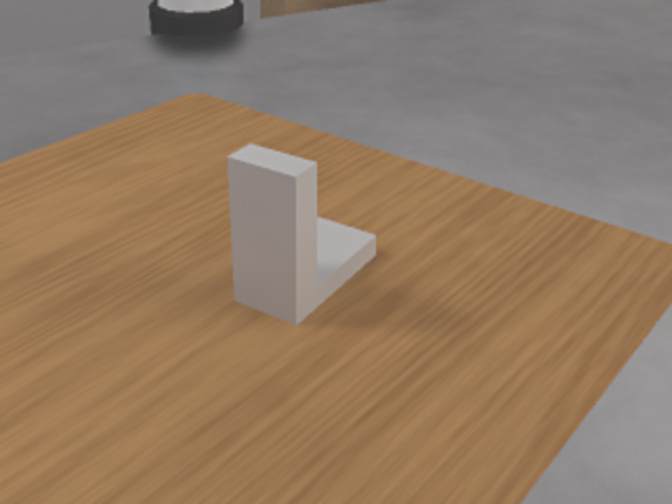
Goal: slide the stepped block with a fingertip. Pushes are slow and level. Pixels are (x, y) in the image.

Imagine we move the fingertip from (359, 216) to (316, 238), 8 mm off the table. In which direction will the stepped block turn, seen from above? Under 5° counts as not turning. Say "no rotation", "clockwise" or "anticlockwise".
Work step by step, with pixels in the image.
In the image, it goes mostly left.
The center of mass is at (290, 244). Projected to the push's height, it's at (290, 277).
The push's line passes above the center of mass.
Pushing left, above the center of mass, turns it counterclockwise.
Answer: anticlockwise
